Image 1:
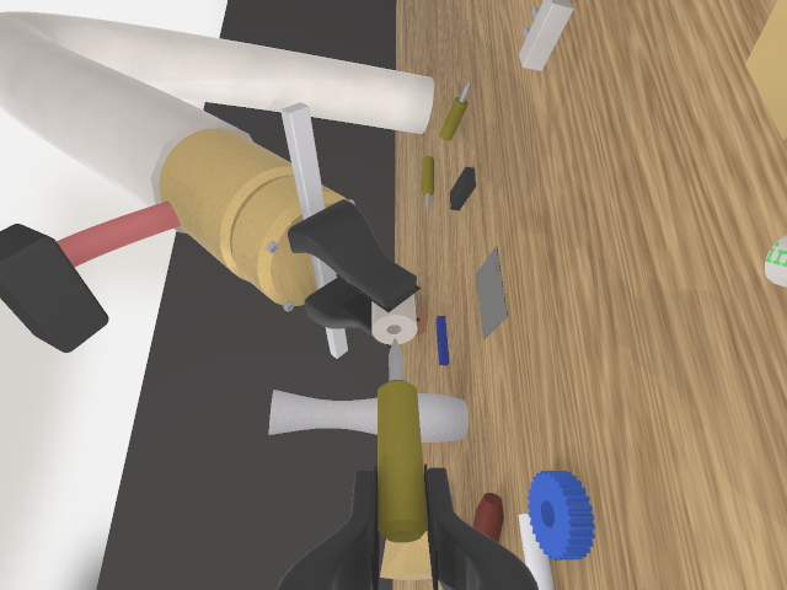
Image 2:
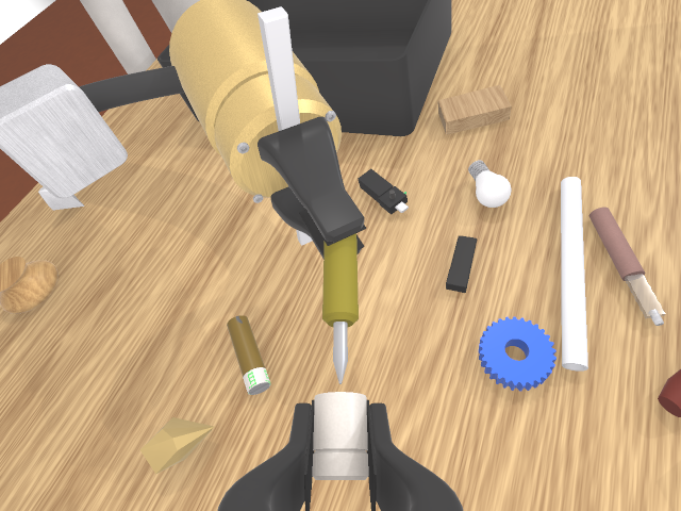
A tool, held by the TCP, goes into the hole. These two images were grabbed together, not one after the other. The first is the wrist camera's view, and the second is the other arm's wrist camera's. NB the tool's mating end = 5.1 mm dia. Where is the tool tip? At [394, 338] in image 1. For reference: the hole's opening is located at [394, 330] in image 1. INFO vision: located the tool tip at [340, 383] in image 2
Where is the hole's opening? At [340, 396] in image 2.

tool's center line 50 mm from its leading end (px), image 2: [340, 255]
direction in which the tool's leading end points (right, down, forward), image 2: [0.00, 0.87, -0.50]
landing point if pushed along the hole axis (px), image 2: [340, 396]
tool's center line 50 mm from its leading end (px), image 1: [400, 470]
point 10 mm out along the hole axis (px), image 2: [340, 366]
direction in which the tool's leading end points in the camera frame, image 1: [-0.03, -0.70, 0.71]
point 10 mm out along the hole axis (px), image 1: [395, 351]
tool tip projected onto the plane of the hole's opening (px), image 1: [394, 330]
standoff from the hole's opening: 4.2 mm

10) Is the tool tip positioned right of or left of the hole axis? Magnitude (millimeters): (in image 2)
0.0 mm

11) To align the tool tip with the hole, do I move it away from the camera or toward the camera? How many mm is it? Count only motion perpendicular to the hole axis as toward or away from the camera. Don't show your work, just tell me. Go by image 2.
0.0 mm
